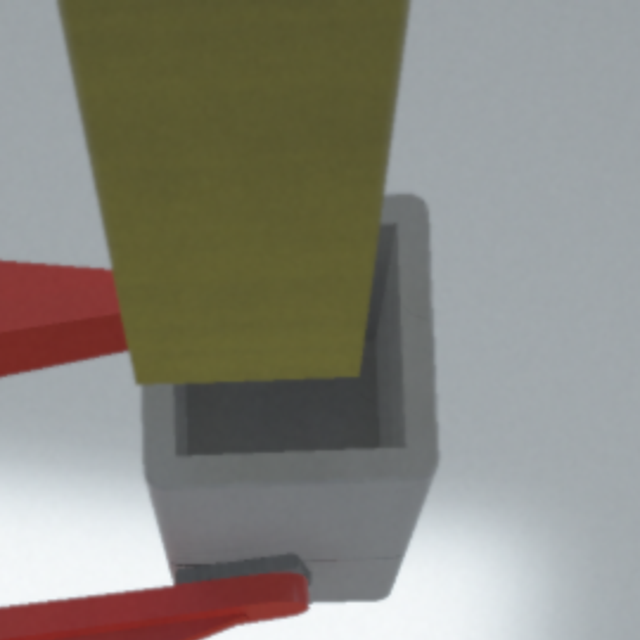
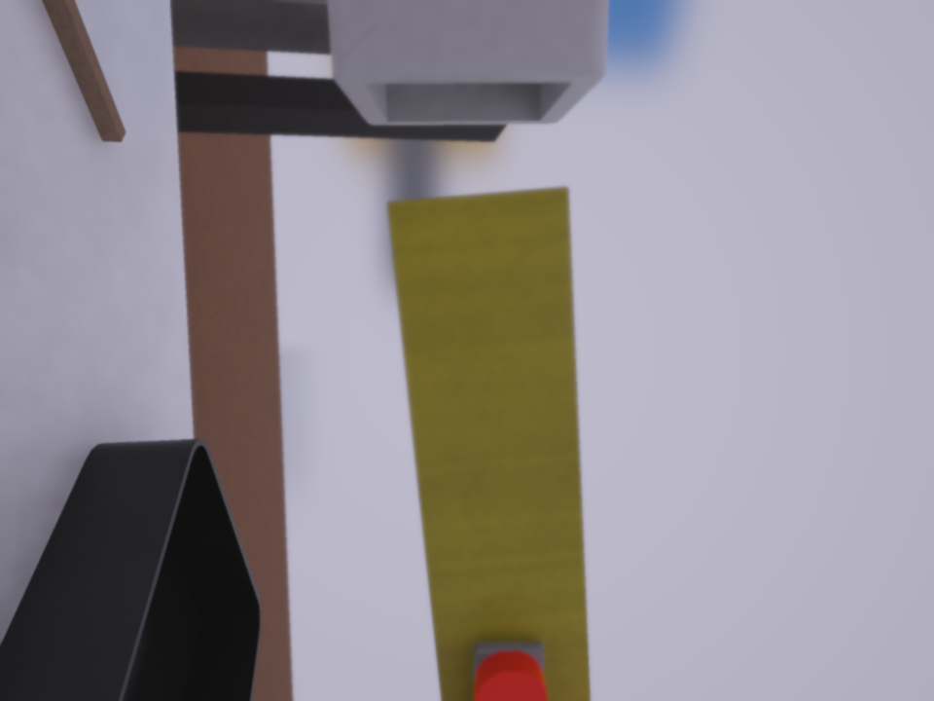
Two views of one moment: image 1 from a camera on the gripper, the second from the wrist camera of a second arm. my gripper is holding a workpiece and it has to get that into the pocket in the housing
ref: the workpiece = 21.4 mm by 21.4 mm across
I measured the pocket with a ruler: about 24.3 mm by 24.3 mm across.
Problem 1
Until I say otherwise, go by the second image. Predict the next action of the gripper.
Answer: Tilt the workpiece's rear end 4 deg to the left, pivoting on its tip. Move the workpiece 4.3 mm further from the camera. Then push it straight in.
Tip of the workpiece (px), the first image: [243, 277]
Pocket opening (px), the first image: [286, 339]
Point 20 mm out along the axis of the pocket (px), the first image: [289, 245]
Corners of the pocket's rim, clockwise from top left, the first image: [168, 232], [397, 223], [406, 447], [175, 456]
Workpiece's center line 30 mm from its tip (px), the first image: [236, 61]
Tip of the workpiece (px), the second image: [473, 198]
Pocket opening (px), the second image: [466, 104]
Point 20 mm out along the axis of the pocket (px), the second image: [468, 252]
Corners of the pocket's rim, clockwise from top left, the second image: [365, 83], [572, 82], [540, 120], [387, 121]
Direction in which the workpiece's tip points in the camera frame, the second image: [-0.08, -0.97, -0.21]
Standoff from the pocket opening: 12.7 mm
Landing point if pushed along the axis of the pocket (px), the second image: [472, 97]
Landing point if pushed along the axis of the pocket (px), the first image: [245, 334]

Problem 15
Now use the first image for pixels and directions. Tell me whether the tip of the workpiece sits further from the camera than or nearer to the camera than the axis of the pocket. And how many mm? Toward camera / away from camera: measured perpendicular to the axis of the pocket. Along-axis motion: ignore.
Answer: Further, 0.6 mm
